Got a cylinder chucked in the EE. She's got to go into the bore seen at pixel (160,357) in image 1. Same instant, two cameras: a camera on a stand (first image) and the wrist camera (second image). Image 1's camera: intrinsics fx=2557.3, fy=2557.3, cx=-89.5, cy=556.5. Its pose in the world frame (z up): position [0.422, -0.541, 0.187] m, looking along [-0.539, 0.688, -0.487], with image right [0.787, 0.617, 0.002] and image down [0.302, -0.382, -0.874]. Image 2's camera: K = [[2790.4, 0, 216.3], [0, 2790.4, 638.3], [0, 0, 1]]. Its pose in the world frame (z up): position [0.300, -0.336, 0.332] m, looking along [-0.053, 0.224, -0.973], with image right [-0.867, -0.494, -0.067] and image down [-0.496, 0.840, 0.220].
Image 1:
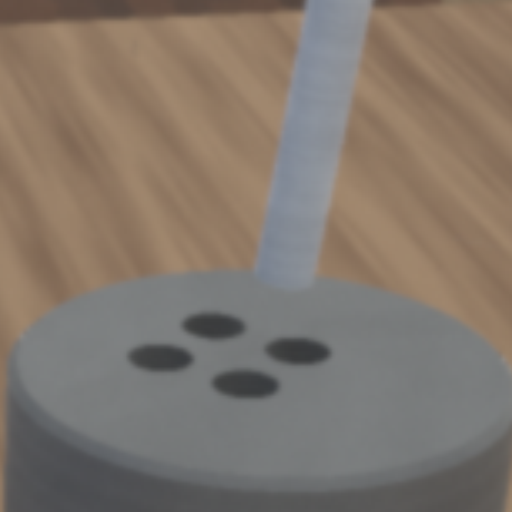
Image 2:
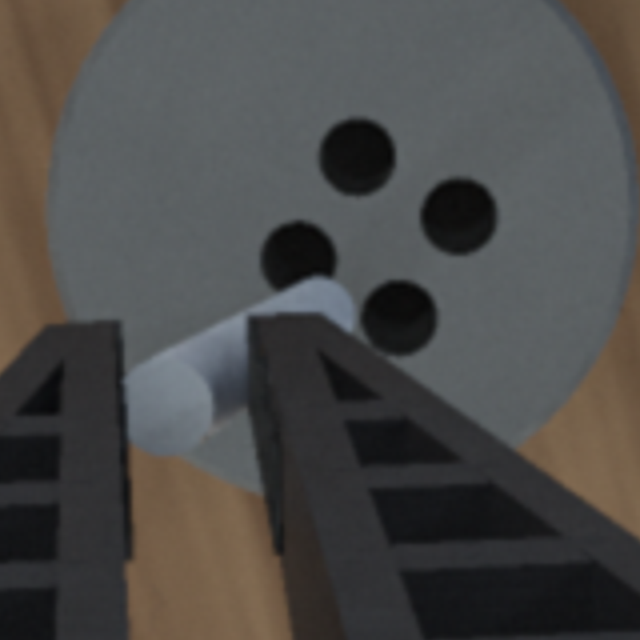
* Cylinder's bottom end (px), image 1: [283, 276]
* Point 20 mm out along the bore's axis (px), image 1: [169, 186]
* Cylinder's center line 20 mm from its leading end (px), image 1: [318, 106]
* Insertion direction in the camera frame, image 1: [0.00, 0.87, 0.49]
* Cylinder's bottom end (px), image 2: [319, 314]
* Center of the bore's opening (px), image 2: [458, 216]
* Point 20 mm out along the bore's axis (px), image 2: [463, 233]
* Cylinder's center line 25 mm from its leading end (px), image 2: [276, 340]
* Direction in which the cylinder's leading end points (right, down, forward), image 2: [0.18, -0.20, 0.96]
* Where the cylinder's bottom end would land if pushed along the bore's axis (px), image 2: [321, 306]
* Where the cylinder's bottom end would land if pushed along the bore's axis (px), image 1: [279, 333]

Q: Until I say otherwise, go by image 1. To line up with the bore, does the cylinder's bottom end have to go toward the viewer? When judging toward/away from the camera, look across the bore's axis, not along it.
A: Yes

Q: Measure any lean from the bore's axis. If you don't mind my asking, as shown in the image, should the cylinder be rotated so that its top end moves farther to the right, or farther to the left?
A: Its top end should move 6° farther to the left.

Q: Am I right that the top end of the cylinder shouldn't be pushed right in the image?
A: Yes

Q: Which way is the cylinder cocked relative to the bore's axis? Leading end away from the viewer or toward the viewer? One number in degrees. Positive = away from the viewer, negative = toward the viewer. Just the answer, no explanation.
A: 1

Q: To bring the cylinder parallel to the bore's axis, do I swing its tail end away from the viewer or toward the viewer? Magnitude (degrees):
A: 1° away
